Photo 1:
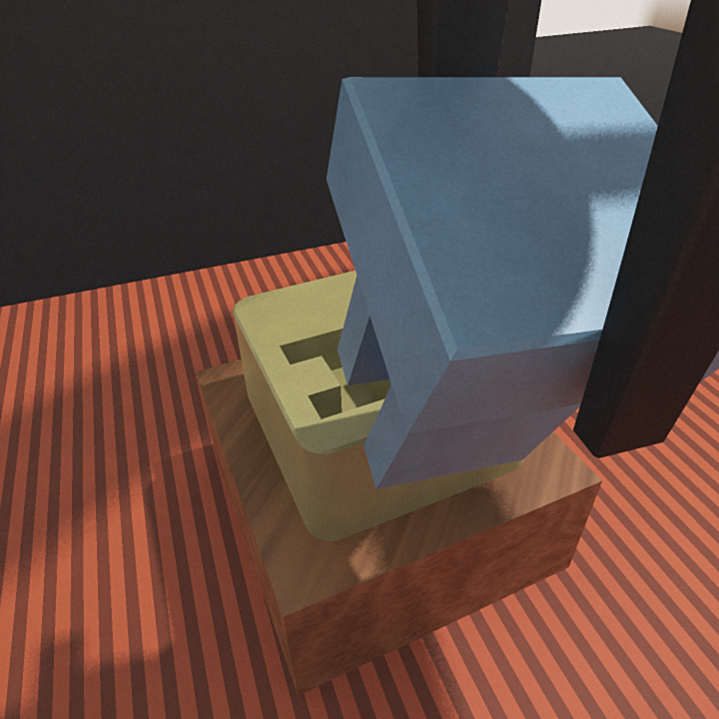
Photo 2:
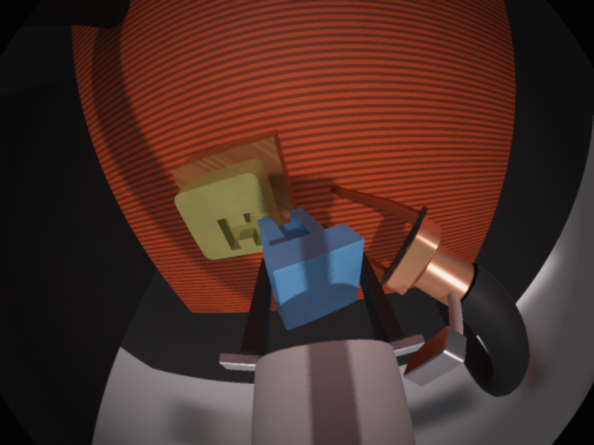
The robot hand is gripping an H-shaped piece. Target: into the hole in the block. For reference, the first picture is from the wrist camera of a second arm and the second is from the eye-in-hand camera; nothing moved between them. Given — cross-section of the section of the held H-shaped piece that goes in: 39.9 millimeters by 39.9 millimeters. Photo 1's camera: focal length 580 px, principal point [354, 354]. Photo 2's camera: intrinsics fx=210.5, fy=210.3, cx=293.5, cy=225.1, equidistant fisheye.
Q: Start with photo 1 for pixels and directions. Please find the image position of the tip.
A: [426, 404]
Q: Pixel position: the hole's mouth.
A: [354, 363]
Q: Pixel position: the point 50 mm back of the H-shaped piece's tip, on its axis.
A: [495, 288]
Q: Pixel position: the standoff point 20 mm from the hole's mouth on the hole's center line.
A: [353, 314]
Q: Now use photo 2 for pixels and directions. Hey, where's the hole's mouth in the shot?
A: [242, 232]
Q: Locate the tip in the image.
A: [282, 233]
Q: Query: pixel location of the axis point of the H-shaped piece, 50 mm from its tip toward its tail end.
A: [306, 266]
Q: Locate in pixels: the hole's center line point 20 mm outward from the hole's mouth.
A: [238, 245]
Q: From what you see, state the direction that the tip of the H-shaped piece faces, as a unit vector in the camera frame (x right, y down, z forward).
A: [-0.37, -0.43, 0.82]
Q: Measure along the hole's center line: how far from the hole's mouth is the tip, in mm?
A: 17 mm
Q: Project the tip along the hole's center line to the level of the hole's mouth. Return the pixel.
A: [283, 222]
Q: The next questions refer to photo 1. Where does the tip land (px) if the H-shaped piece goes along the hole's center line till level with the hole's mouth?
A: [422, 448]
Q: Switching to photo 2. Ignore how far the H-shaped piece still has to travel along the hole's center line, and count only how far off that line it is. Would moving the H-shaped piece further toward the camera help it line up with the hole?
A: No
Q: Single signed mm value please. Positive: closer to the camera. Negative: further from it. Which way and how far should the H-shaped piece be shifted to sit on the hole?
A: -21
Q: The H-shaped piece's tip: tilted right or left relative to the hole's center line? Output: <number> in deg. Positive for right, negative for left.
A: -18.6
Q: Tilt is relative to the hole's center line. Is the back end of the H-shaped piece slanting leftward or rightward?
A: It slants rightward.
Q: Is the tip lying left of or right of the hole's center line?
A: Right
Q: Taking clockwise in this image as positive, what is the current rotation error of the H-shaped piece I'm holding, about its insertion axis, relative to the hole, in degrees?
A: +8.2°
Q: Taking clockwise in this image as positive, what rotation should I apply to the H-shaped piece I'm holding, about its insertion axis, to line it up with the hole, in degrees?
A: -8.2°
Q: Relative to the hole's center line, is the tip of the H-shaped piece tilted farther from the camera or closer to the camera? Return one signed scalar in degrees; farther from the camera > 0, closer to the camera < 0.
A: 11.7
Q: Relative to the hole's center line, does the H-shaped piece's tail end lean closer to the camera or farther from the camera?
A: Closer
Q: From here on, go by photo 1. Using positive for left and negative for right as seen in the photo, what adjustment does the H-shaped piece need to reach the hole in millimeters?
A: +22 mm
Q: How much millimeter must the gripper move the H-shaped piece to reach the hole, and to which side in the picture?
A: 22 mm to the left
